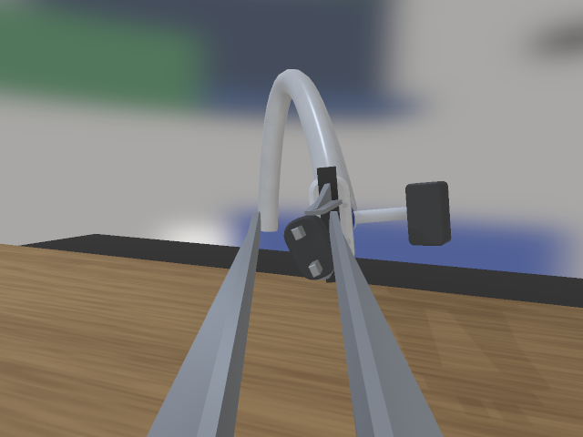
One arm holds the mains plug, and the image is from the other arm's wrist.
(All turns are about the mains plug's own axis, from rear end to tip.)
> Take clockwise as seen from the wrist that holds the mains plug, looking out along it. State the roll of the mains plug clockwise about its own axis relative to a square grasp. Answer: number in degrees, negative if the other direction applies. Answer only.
21.0
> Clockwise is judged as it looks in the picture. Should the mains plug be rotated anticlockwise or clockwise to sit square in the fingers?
clockwise
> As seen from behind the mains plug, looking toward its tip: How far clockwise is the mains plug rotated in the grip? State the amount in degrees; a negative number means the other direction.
21.0
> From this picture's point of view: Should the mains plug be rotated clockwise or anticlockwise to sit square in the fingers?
clockwise
